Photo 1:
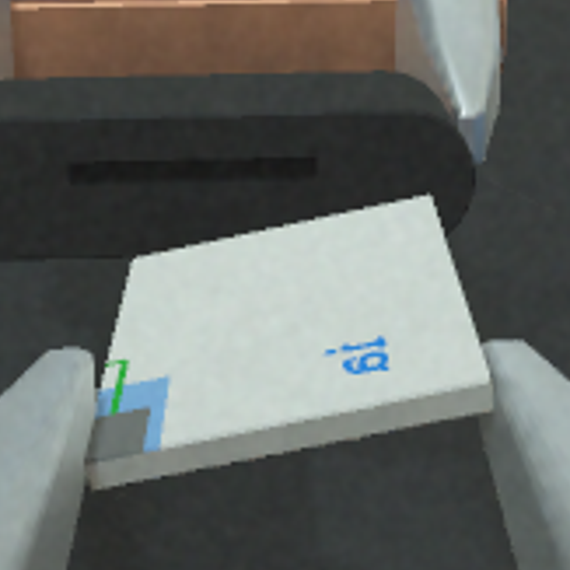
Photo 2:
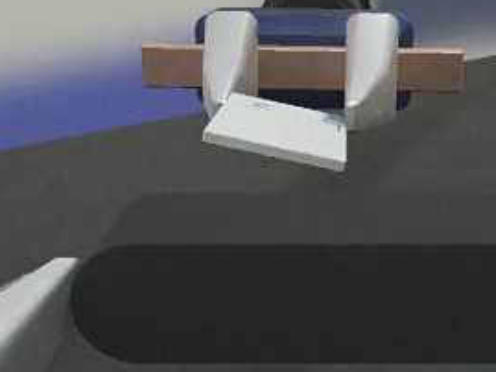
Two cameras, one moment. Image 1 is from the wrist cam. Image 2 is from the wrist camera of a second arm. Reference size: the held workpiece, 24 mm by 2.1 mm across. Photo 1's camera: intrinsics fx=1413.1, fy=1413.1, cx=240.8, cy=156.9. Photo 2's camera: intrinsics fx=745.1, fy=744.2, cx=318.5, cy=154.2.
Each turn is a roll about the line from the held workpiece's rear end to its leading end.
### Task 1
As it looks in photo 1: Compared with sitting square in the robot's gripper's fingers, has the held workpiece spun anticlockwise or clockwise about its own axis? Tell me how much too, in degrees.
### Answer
anticlockwise, 11.6°
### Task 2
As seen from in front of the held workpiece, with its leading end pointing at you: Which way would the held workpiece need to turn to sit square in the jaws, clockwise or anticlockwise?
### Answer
anticlockwise
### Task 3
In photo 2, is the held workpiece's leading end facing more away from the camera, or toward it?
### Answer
toward
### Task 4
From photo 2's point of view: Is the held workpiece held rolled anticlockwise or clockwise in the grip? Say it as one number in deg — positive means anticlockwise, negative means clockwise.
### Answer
-11.6
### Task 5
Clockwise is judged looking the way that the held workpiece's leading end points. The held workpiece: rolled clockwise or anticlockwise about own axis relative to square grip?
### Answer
anticlockwise
